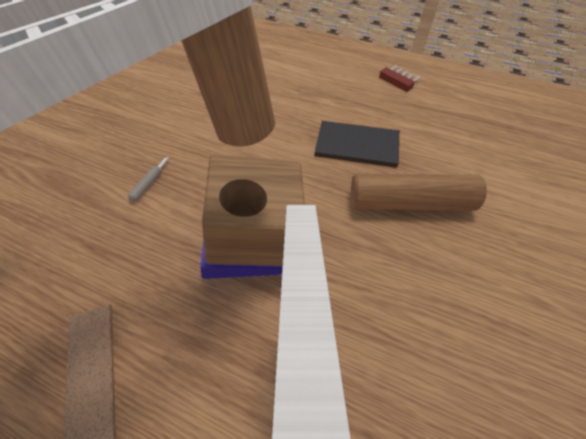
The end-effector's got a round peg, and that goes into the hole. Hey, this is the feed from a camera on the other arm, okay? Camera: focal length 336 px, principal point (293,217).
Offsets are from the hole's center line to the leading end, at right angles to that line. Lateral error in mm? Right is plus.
-1.2 mm
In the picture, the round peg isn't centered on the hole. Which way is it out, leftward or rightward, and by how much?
Leftward, 1.2 mm
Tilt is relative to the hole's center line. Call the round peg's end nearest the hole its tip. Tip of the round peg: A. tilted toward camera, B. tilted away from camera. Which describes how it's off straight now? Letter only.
A
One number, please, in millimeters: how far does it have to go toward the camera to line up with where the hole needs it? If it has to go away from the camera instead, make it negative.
+1.4 mm
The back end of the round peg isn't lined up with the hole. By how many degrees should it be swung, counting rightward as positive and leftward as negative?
+18°
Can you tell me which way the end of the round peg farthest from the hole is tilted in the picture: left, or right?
Left
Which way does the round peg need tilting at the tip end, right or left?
Left
